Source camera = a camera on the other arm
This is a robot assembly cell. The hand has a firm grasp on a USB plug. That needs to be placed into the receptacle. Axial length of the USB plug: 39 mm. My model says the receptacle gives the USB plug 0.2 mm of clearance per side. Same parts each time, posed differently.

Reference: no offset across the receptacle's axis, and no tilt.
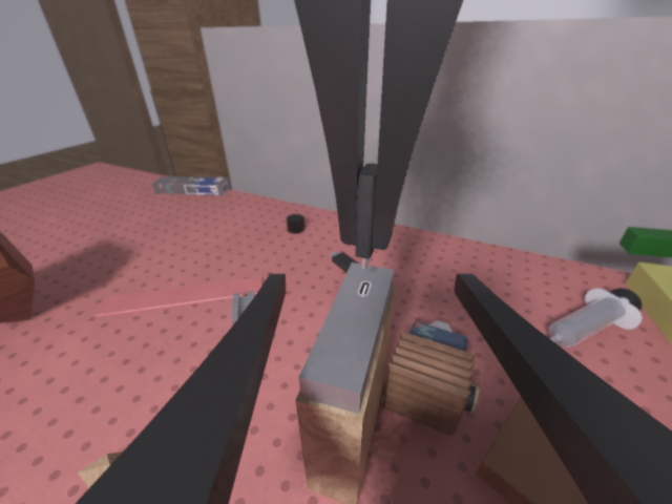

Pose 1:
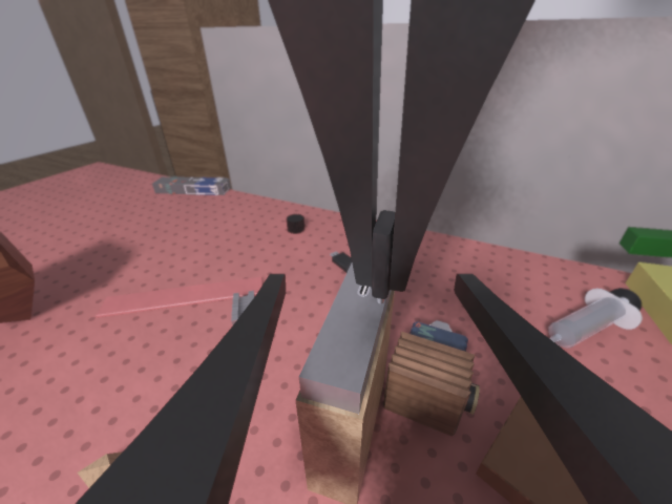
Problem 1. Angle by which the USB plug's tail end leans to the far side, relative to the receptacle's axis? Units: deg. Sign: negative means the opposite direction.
-11

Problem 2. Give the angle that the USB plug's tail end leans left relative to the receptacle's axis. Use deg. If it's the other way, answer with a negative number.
2

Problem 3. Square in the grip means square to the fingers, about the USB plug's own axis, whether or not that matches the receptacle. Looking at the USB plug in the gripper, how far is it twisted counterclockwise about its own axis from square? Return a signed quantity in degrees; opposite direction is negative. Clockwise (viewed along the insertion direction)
-3

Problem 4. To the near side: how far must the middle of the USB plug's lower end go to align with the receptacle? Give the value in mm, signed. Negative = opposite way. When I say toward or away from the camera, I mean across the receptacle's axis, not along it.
-5.1

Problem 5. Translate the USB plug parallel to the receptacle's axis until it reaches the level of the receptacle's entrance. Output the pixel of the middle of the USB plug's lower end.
(382, 297)

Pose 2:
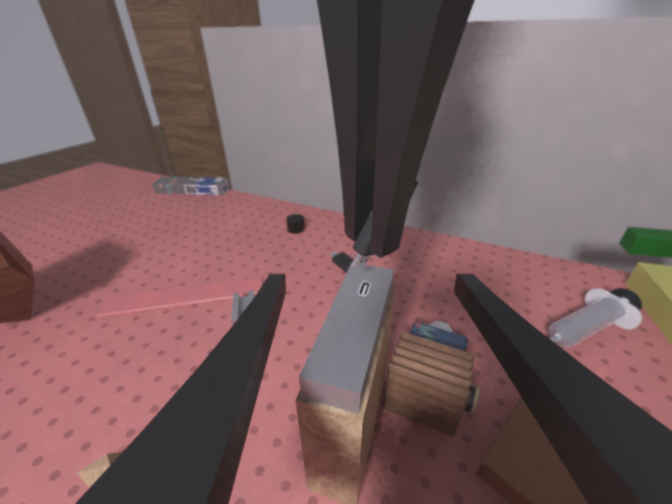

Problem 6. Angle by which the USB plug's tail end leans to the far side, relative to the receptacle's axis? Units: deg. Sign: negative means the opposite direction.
13

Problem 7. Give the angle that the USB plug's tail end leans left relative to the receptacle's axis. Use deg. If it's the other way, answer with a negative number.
-25

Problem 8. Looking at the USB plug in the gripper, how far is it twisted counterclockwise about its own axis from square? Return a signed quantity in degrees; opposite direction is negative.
12

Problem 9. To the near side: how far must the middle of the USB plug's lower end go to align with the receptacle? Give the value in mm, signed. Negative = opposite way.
-1.9

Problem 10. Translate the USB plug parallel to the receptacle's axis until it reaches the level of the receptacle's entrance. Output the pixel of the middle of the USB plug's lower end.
(356, 291)
